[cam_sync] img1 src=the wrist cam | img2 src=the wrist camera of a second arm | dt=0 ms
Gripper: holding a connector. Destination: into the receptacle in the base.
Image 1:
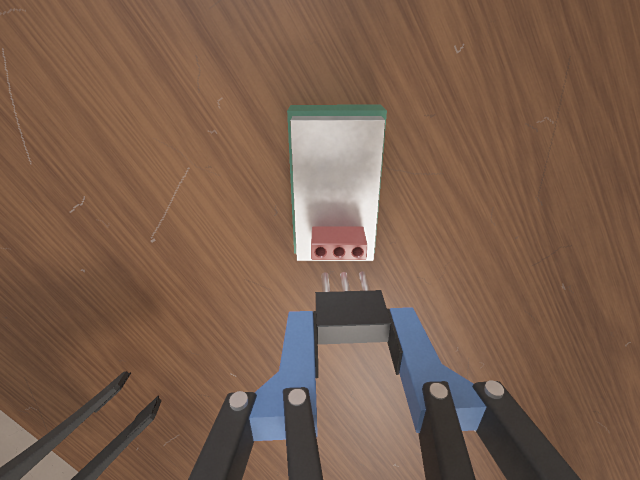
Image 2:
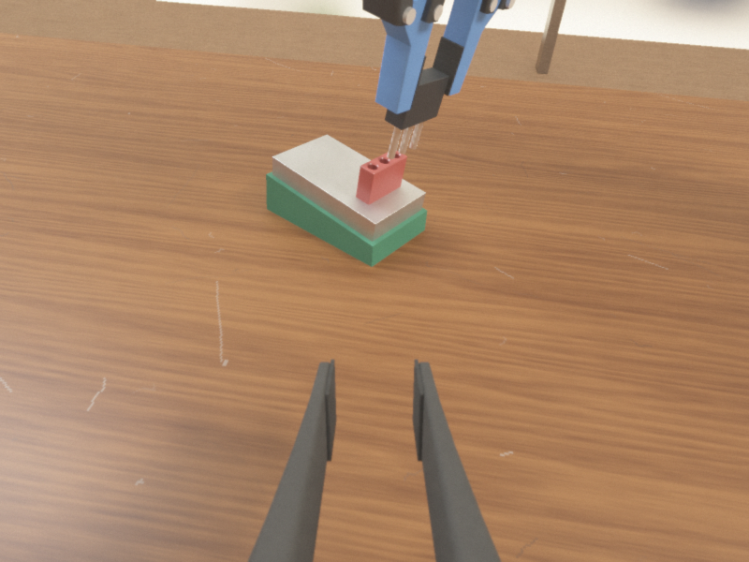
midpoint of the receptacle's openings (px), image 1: (339, 252)
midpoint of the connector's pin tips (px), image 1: (343, 274)
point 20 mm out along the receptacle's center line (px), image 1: (341, 279)
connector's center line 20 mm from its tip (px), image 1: (349, 307)
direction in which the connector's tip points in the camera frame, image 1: [-0.05, -0.52, 0.85]
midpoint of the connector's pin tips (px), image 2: (401, 152)
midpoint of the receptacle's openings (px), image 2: (384, 160)
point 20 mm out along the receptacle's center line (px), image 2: (392, 118)
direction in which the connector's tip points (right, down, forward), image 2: [-0.21, 0.70, 0.68]
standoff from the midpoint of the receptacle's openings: 7 mm
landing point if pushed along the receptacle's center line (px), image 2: (399, 166)
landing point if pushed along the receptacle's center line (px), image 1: (342, 265)
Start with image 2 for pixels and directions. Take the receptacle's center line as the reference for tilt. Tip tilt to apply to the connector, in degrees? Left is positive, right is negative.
-3°
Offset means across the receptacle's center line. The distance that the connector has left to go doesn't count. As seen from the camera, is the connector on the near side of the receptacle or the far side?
near
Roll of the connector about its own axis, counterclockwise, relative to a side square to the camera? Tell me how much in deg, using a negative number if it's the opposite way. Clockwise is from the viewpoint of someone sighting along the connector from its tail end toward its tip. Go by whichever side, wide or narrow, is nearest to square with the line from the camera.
-30
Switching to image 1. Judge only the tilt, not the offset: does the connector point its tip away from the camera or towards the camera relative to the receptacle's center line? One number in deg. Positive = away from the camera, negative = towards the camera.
-2
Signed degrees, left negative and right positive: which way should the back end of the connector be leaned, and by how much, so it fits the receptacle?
-3°
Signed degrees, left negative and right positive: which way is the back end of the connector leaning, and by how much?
+3°
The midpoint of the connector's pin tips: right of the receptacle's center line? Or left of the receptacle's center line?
right
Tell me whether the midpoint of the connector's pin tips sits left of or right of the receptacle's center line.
right
